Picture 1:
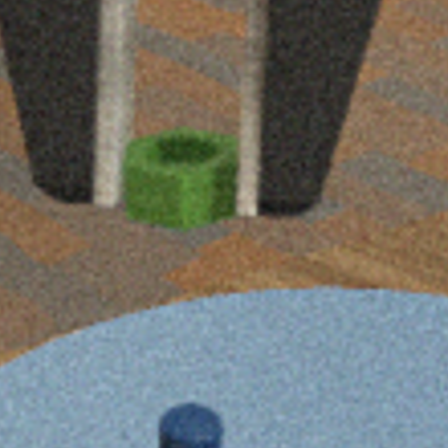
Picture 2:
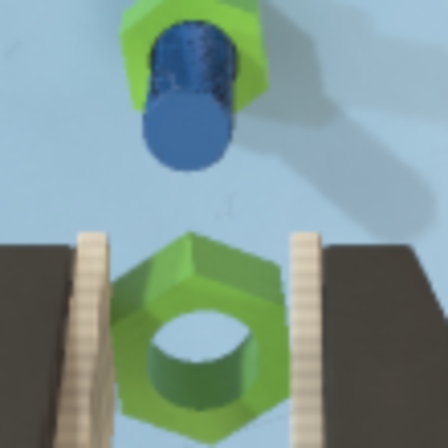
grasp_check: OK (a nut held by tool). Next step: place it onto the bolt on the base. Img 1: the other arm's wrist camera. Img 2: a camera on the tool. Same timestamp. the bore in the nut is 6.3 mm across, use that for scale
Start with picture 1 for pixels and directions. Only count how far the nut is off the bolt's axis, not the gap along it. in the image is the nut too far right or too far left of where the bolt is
too far left

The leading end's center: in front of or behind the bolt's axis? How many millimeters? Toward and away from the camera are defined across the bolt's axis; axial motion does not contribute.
behind, 2.6 mm

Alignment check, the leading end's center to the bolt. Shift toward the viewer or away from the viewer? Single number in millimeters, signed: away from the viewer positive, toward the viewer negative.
-2.6

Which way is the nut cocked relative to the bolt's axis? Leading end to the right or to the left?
right

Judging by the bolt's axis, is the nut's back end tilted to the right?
no

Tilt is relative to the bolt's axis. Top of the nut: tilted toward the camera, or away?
Away
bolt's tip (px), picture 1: (191, 421)
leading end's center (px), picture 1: (184, 205)
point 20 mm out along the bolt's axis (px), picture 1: (198, 230)
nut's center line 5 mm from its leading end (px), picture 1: (181, 152)
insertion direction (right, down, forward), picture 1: [0.01, 0.80, 0.60]
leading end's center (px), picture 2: (198, 313)
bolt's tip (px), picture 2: (187, 132)
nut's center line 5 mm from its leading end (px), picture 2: (203, 360)
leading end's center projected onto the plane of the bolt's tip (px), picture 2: (209, 167)
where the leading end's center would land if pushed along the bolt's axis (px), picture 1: (178, 404)

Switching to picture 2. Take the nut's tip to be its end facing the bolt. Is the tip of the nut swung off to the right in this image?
No.

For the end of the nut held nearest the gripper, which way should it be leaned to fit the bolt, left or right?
left

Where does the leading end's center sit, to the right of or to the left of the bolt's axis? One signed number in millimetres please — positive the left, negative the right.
-1.6
